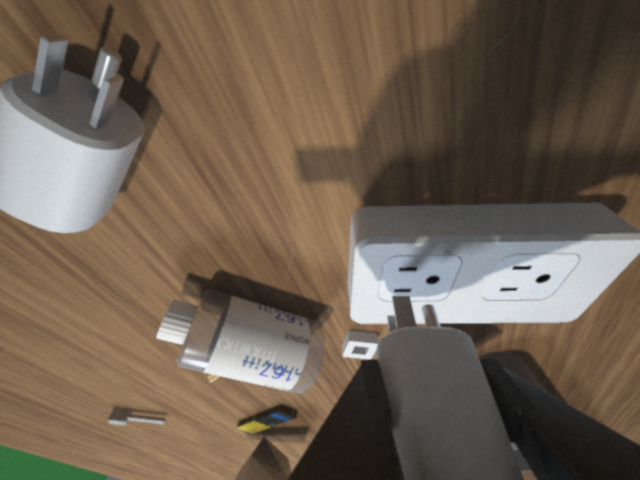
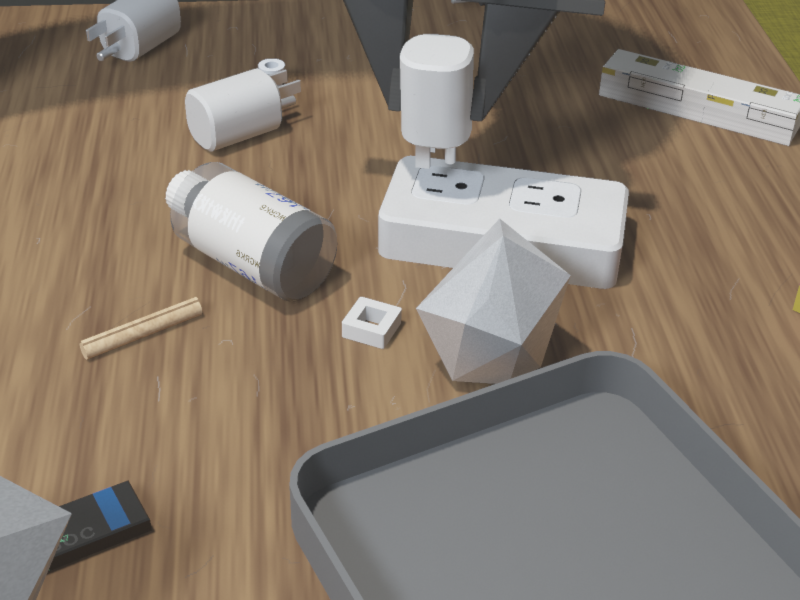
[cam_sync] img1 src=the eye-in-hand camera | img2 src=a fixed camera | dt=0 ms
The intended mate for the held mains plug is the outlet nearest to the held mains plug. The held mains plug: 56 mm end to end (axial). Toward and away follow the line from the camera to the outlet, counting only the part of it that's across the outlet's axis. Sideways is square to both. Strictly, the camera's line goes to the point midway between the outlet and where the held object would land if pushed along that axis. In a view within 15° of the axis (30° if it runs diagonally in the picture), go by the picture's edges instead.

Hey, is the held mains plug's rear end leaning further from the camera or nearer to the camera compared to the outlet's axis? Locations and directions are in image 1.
further
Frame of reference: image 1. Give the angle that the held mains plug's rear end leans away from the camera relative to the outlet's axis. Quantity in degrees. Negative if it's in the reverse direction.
2.4
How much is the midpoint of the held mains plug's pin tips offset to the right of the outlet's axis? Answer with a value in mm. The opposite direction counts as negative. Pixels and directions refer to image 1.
-5.3
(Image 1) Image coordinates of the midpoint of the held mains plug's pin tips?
(411, 306)
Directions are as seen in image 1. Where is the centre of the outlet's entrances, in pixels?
(418, 280)
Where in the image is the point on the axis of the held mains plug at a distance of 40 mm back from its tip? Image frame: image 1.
(441, 433)
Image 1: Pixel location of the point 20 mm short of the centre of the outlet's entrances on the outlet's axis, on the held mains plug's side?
(432, 323)
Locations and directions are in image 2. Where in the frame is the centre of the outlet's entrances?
(448, 184)
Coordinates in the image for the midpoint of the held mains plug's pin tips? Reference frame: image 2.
(437, 160)
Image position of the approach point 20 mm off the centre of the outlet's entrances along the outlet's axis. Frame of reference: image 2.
(450, 146)
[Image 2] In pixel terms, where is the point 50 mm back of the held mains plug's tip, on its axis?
(436, 61)
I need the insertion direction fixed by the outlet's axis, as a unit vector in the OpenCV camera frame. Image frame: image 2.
[-0.02, 0.78, 0.62]
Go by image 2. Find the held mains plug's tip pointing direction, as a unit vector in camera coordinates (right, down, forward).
[0.02, 0.75, 0.66]
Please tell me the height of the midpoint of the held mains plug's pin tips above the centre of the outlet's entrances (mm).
12.2 mm
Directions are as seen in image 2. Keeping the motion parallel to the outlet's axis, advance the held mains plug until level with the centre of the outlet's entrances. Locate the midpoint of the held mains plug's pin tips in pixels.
(436, 183)
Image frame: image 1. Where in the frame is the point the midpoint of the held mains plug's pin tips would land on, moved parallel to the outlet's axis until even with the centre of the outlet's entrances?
(404, 281)
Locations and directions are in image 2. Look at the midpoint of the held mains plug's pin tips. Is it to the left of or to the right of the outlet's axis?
left
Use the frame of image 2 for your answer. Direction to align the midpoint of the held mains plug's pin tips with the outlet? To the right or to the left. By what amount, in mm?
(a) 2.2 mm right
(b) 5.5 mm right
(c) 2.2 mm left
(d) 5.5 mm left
b
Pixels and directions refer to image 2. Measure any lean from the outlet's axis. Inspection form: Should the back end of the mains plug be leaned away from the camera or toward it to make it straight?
The back end should be leaned 3.0° away from the camera.
